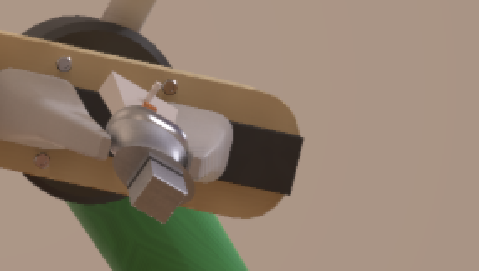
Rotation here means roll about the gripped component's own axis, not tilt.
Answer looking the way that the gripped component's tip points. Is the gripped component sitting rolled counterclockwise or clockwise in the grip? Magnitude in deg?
19 degrees counterclockwise
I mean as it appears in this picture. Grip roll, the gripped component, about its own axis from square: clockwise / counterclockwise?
clockwise
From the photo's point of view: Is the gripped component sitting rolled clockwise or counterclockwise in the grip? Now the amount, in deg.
19 degrees clockwise
